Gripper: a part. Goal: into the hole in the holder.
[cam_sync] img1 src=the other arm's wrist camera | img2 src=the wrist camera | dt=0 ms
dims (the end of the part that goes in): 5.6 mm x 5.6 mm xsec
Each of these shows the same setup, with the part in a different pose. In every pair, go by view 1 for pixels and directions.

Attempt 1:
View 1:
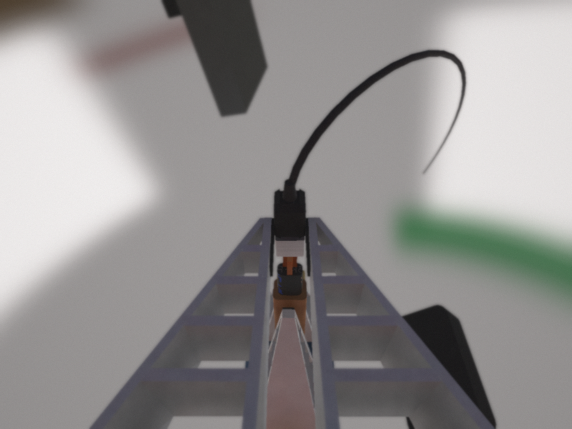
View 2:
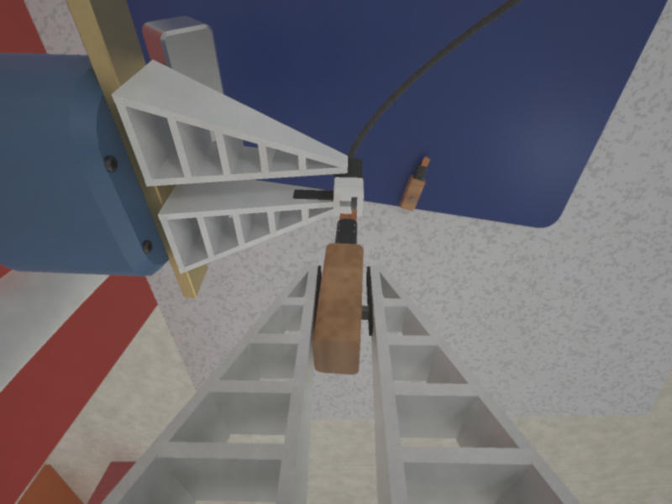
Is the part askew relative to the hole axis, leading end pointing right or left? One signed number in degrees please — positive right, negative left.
0
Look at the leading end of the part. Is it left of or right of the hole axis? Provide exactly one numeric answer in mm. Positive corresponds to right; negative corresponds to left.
0
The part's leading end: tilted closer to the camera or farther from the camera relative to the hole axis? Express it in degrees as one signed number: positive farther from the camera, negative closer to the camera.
3
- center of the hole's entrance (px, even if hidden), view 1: (289, 245)
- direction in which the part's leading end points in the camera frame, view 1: [-0.01, -0.73, -0.68]

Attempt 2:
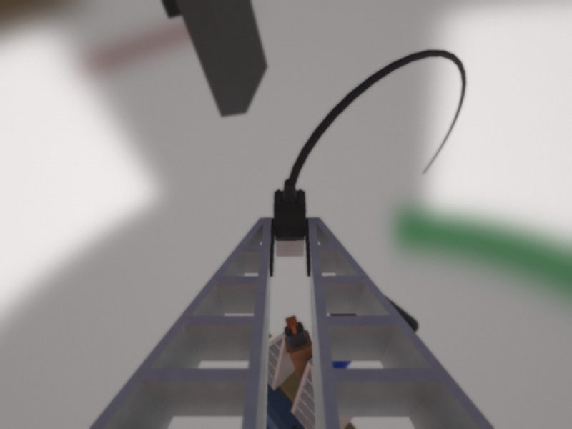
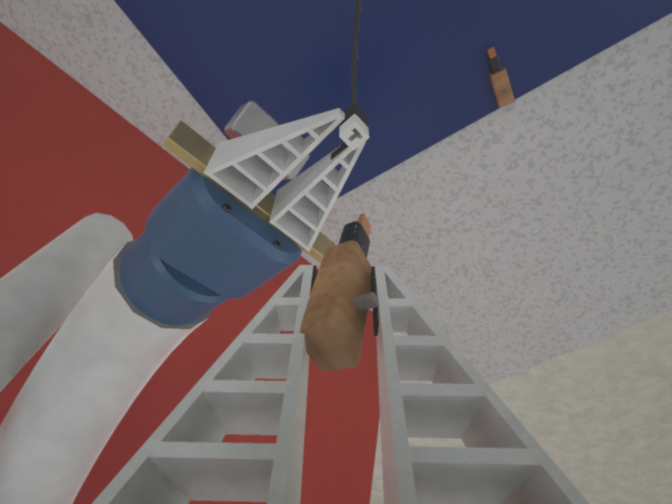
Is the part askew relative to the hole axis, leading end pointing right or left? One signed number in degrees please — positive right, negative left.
-10
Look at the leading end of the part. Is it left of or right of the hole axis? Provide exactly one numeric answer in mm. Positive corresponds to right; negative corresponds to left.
1
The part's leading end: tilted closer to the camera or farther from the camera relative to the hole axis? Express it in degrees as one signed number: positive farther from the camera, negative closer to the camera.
4
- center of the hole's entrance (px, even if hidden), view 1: (289, 245)
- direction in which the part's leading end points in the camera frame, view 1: [-0.19, -0.73, -0.66]
